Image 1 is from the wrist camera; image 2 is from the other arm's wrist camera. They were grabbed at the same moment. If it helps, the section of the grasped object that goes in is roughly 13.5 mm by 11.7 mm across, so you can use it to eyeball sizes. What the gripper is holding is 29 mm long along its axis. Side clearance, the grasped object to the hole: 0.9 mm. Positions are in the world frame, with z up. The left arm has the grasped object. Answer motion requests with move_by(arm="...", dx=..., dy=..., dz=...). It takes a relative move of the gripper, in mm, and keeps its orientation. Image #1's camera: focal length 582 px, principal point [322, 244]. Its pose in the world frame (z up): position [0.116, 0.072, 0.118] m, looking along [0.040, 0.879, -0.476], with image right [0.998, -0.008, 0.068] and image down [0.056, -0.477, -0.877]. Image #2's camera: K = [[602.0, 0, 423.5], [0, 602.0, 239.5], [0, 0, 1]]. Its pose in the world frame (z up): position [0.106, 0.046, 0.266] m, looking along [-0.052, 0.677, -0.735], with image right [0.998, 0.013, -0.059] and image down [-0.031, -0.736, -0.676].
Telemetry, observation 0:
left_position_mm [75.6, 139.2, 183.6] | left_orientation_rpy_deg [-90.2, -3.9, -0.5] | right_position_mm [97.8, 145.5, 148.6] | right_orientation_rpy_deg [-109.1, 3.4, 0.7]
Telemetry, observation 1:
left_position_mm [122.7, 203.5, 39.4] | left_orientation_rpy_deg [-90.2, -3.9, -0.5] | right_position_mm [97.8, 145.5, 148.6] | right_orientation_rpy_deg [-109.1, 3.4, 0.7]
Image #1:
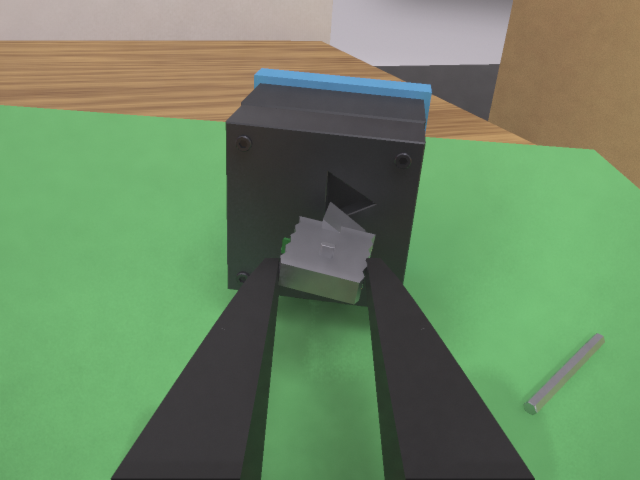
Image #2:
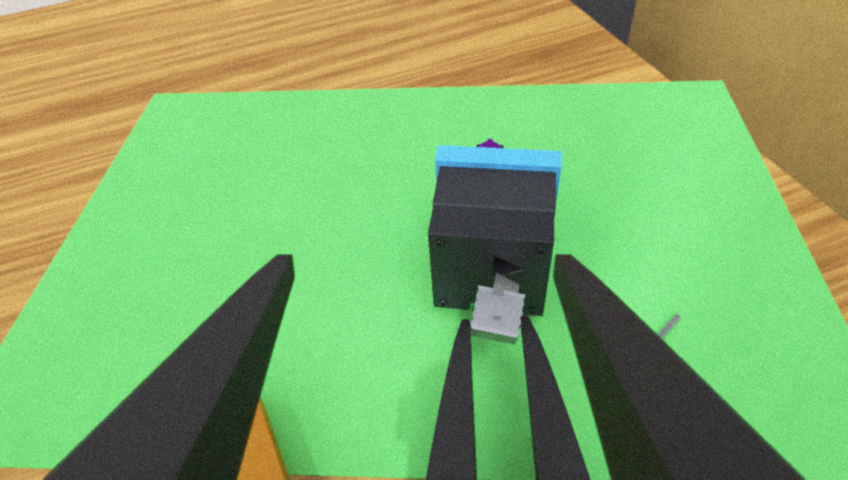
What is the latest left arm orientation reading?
[-90.2, -3.9, -0.5]
